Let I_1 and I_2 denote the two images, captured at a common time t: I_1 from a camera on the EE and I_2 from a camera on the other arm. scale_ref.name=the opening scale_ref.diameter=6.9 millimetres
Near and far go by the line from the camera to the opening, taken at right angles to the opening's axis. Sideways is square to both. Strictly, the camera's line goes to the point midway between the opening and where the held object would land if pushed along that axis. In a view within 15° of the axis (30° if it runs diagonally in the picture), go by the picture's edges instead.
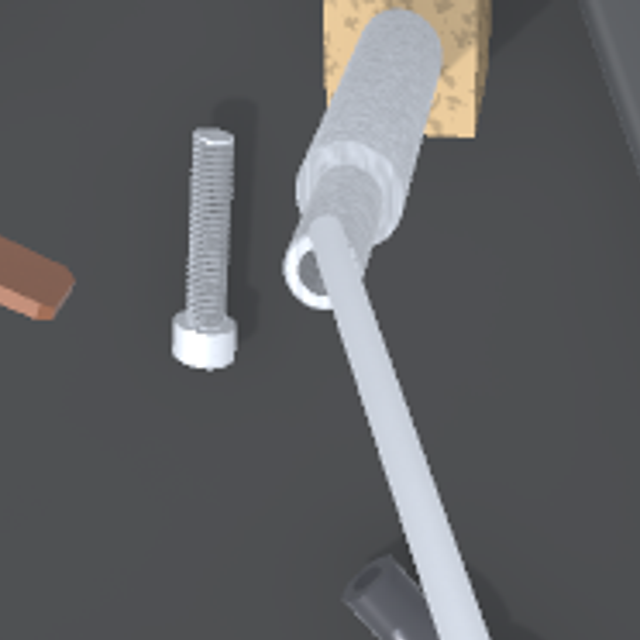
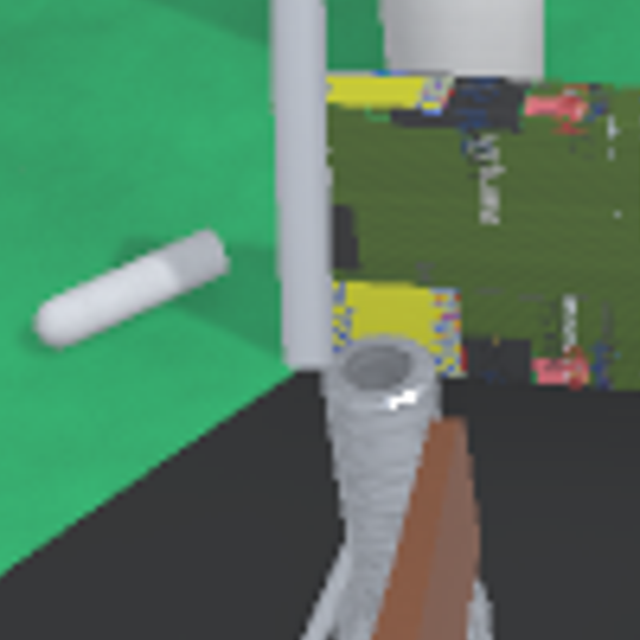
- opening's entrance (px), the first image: (322, 272)
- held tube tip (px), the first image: (326, 232)
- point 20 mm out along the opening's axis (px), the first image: (303, 326)
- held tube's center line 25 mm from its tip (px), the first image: (357, 323)
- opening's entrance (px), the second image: (378, 367)
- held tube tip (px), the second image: (309, 359)
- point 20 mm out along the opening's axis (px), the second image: (357, 195)
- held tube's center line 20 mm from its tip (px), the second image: (301, 156)
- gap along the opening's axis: 2 mm
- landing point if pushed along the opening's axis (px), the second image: (311, 376)
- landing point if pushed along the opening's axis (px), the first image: (327, 227)
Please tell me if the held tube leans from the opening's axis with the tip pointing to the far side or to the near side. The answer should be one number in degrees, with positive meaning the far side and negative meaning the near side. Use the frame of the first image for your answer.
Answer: -1
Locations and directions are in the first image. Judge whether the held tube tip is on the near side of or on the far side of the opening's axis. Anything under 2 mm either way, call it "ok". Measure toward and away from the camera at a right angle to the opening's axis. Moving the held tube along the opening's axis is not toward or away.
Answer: near side
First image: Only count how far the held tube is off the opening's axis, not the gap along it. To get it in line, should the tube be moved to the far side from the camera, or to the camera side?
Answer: To the far side from the camera, 6 mm.
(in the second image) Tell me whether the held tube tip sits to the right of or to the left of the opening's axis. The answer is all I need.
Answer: left
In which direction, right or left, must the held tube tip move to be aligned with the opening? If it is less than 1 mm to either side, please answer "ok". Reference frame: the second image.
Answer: right
